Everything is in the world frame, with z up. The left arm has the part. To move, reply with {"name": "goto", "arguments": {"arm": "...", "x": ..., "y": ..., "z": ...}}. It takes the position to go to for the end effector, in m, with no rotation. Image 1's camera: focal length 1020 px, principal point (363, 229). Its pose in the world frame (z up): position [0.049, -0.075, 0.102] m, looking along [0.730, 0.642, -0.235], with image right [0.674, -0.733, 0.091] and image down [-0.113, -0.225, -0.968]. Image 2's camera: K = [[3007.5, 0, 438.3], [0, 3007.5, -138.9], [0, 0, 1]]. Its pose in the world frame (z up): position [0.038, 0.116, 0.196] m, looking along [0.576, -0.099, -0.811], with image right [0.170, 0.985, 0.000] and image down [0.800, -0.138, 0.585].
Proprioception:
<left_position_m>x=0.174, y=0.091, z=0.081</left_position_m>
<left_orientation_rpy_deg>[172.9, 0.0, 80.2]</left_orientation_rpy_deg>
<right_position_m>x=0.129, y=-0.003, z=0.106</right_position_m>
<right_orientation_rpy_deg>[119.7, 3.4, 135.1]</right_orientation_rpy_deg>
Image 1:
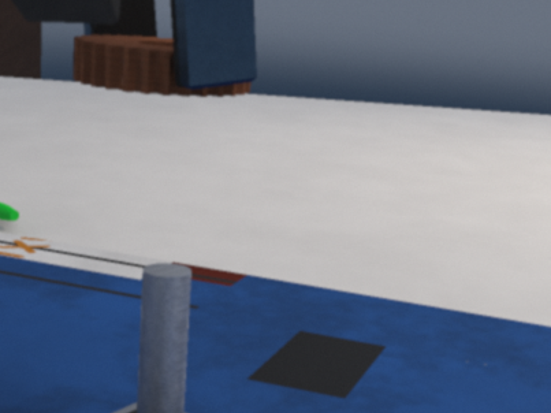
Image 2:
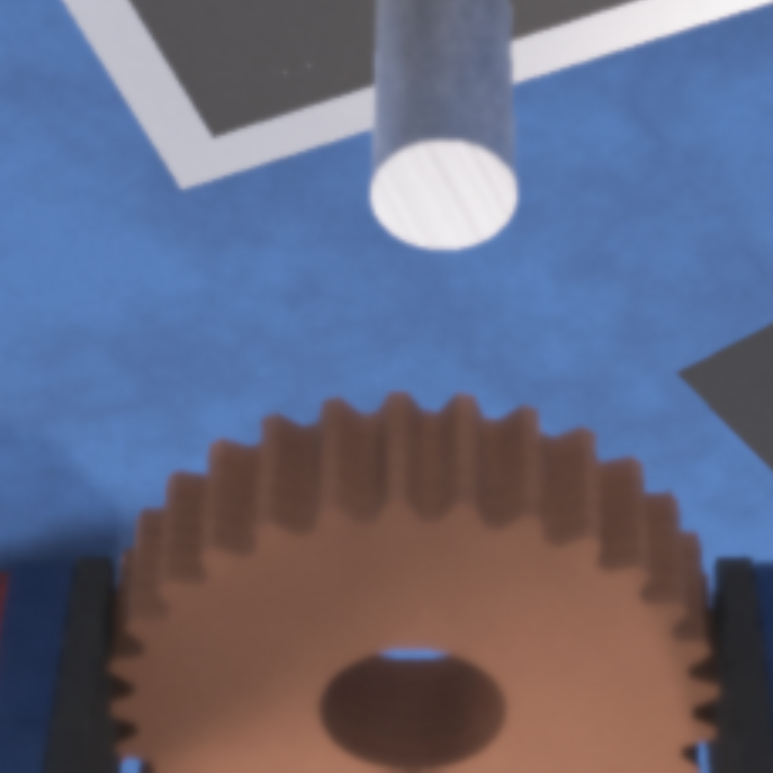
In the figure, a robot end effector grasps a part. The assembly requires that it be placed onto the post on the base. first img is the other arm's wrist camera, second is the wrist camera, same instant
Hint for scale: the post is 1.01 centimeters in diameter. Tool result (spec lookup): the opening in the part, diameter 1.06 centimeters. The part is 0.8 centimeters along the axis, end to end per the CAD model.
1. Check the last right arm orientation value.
[119.7, 3.4, 135.1]
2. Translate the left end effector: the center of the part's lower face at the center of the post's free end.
{"name": "goto", "arguments": {"arm": "left", "x": 0.178, "y": 0.092, "z": 0.042}}
